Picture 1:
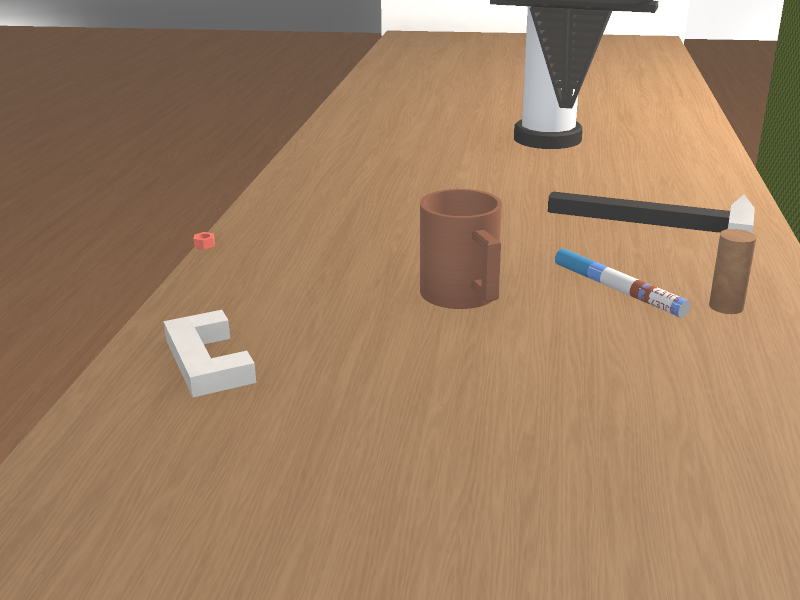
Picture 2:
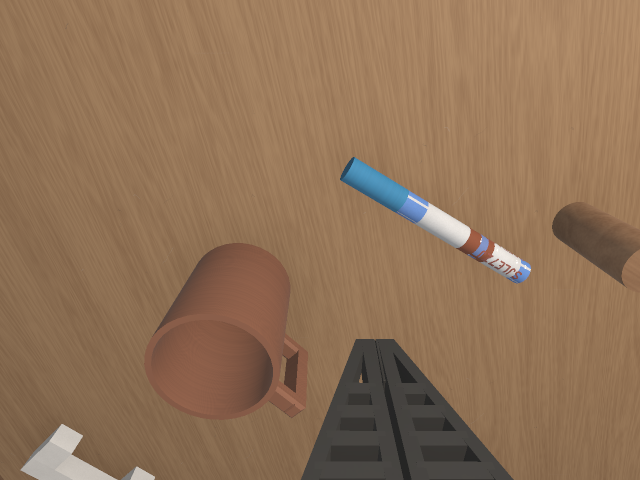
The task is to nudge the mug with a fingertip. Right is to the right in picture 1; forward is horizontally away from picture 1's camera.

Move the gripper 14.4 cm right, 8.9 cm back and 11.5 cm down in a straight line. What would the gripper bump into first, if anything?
The cylinder
